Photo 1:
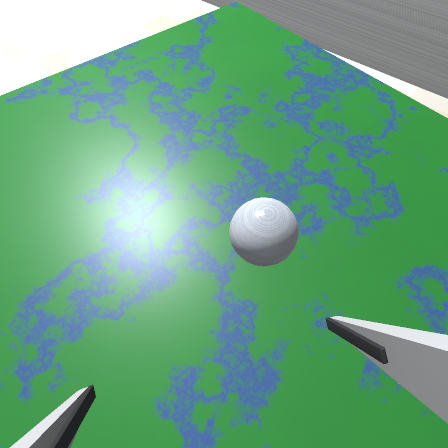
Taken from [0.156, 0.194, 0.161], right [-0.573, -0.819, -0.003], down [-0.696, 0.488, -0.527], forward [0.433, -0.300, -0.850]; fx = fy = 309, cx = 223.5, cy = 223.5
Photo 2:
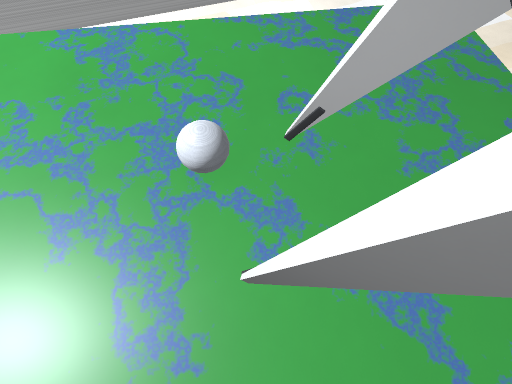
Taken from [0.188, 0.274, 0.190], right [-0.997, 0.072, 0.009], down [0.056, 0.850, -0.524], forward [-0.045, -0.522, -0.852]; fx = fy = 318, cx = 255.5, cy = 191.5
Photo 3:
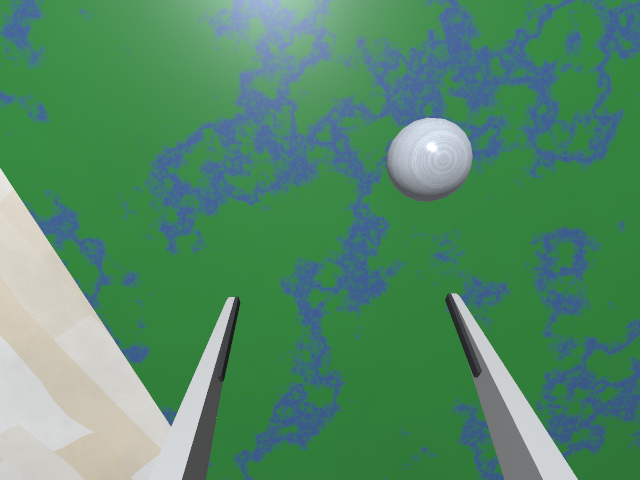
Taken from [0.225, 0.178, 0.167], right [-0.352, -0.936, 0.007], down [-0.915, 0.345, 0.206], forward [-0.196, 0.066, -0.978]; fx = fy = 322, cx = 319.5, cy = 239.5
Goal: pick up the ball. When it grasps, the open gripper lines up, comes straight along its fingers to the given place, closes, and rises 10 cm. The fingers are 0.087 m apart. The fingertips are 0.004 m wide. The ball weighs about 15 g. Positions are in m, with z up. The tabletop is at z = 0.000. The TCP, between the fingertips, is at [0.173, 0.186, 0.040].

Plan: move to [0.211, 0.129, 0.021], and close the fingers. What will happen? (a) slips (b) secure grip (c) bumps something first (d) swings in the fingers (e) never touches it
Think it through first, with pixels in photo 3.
Open fingertips: [333, 166] and [529, 163]
Their height above the table: 0.021 m
Way in: clear.
The fingers overlap it by 0.015 m from their tips.
Width at the pads: 0.034 m
Once gripped, the pads press on it about 10° from head-on.
Weight: about 15 g
Center of mass: [427, 160]
The pads can hold that.
Answer: b
